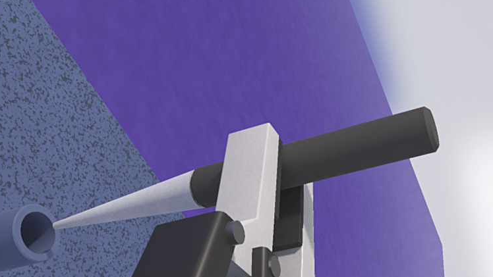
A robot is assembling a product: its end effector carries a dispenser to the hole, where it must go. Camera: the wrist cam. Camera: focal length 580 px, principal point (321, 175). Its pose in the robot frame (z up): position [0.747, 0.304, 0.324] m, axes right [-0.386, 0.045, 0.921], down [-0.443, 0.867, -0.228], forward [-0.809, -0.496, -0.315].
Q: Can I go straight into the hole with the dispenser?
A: Yes. It's lined up and straight, so slide it straight in.
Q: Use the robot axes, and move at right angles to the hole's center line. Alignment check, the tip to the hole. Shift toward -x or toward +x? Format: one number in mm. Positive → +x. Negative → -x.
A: 0.1
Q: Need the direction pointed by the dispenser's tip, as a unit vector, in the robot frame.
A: [0.00, 0.00, -1.00]
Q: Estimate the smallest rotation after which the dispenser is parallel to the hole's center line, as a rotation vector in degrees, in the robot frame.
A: [0, 0, 0]
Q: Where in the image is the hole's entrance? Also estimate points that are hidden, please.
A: (38, 232)
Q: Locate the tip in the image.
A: (55, 226)
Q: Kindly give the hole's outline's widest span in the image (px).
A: 43
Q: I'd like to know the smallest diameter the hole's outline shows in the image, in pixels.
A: 34
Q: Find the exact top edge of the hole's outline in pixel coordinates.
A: (32, 211)
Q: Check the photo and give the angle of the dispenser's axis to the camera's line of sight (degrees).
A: 47
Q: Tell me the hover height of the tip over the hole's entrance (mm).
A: 6.4
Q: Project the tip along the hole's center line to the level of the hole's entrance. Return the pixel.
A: (39, 230)
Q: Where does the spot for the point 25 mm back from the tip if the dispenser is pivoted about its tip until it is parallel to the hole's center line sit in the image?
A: (123, 208)
